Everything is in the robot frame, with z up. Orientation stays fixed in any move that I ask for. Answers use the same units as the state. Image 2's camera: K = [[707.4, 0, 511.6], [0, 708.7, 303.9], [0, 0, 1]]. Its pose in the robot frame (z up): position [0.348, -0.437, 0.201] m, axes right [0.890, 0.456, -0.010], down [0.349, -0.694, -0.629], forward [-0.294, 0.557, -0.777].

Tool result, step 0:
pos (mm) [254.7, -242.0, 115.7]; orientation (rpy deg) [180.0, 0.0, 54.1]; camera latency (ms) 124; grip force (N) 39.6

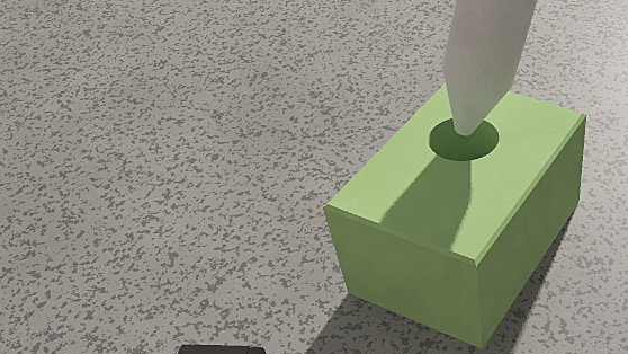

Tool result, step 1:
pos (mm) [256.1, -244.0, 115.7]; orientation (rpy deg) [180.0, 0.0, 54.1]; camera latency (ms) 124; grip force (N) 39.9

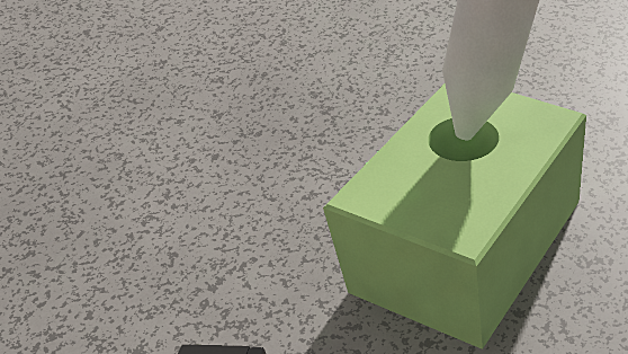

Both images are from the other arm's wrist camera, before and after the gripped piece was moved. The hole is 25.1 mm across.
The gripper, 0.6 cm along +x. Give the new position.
[262.1, -244.0, 115.7]
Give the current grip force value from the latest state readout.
39.9 N
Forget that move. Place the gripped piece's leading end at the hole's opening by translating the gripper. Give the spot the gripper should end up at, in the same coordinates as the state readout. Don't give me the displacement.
[256.1, -244.2, 114.6]
